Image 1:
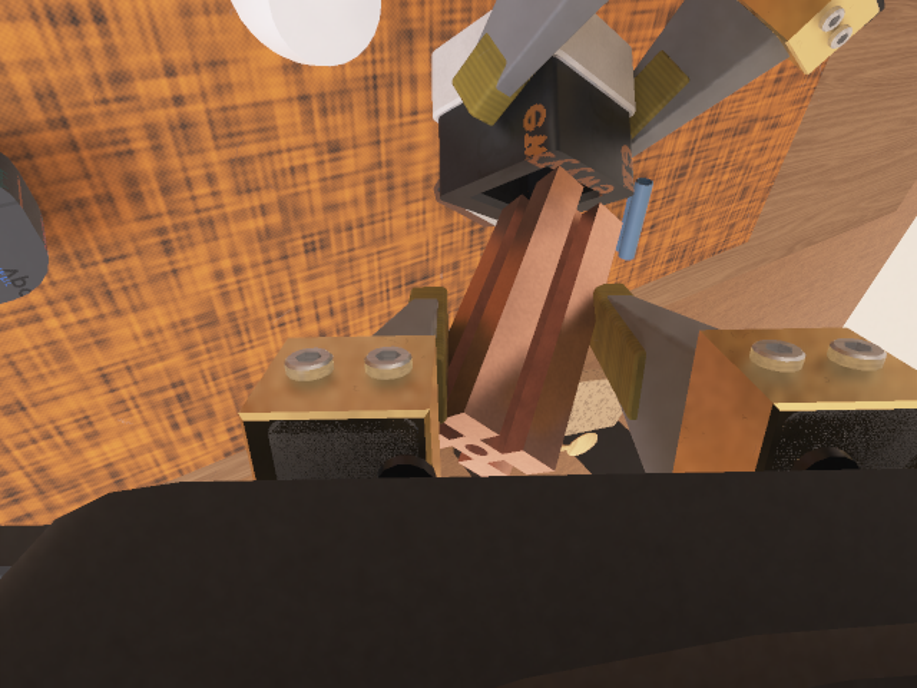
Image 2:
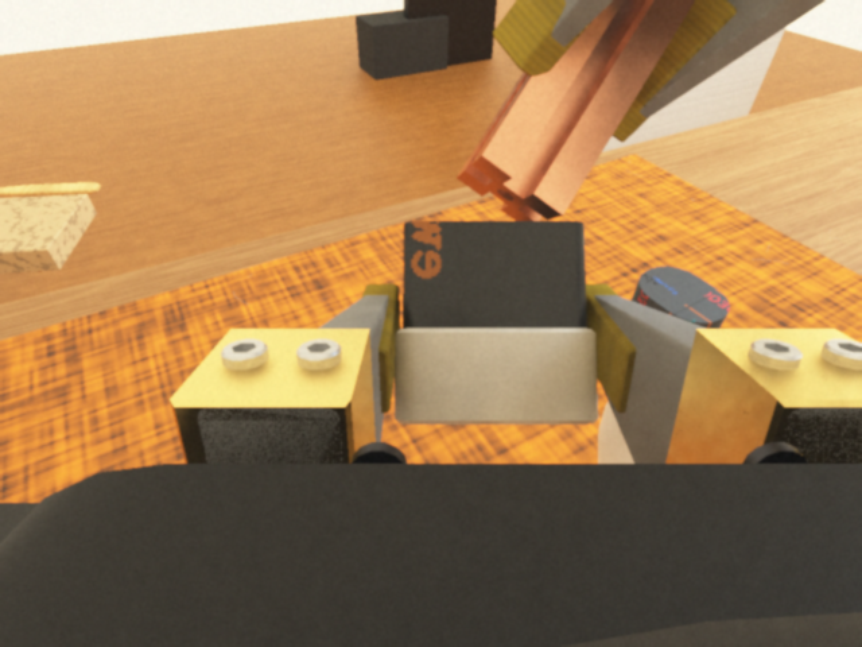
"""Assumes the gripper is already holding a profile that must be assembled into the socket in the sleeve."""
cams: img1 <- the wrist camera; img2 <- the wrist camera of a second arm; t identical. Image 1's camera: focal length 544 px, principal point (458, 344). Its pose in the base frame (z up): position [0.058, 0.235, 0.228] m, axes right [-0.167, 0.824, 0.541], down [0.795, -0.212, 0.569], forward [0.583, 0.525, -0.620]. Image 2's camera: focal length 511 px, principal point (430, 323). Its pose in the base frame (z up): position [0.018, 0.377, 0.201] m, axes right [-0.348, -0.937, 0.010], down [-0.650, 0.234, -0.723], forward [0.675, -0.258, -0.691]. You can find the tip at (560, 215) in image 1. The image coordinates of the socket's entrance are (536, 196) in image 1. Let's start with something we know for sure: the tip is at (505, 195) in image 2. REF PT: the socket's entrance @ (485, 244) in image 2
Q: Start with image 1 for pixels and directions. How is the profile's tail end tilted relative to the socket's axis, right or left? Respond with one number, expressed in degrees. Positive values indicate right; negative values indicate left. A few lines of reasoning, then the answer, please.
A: Tip at (560, 215)
50 mm back along its center line: (495, 398)
If it were straight, that would be at (569, 433)
The difference has a component of 68.8 px left
At about 4.94 px/mm, that's 68.8 / 4.94 = 13.9 mm
Its tail end leans asin(13.9 / 50) = 16° that way, so its tip points right
Answer: -16
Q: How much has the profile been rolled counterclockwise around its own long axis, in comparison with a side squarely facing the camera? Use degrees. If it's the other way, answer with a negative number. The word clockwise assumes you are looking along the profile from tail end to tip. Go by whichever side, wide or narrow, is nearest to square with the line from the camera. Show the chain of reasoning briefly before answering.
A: Across its tip, its midline runs from (529, 188) to (590, 241)
Square to the camera, that would run from (519, 202) to (601, 229)
So it's rolled about 29° clockwise
Answer: -29
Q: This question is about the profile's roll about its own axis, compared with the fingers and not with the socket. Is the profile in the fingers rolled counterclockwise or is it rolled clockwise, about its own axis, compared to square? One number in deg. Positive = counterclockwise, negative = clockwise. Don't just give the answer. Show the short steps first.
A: Across its tip, its midline runs from (529, 188) to (590, 241)
Square in the fingers, that would run from (519, 205) to (603, 226)
So it's rolled about 35° clockwise
Answer: -35
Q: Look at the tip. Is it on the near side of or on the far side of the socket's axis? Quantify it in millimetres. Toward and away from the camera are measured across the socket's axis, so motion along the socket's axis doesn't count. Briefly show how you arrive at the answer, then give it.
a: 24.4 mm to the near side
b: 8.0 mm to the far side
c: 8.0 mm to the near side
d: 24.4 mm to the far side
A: Image 1: tip at (560, 215), socket at (536, 196)
Image 2: tip at (505, 195), socket at (485, 244)
Let g be the gap along the axis, d the offset away from image 1's camera, and s the offset to the right in image 1
s ≈ 5.5 mm
In image 1 it looks 4.8 mm out along the axis: 0.93 g + 0.37 d - 0.01 s = 4.8
In image 2 it looks 4.4 mm across the axis (right is positive): -0.88 d - 0.48 s = 4.4
Solving: g = 8.4 mm, d = -8.0 mm
Answer: c
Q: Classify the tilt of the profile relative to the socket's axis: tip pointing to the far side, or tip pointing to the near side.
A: Far side
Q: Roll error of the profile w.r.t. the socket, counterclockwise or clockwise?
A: Counterclockwise
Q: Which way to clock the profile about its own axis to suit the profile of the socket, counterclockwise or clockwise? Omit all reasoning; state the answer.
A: Clockwise
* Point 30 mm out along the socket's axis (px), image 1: (541, 314)
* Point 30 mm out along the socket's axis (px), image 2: (484, 120)
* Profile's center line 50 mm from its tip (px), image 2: (624, 5)
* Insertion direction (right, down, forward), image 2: [0.00, 0.99, -0.10]
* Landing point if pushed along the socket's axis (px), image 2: (506, 233)
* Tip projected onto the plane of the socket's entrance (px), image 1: (559, 181)
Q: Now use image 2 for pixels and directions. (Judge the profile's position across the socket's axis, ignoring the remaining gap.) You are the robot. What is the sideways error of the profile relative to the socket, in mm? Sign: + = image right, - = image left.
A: +4.6 mm
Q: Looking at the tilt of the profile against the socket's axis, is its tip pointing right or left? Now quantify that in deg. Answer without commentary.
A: Left, 32°
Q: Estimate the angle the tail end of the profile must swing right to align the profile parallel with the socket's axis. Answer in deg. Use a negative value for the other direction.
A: -32
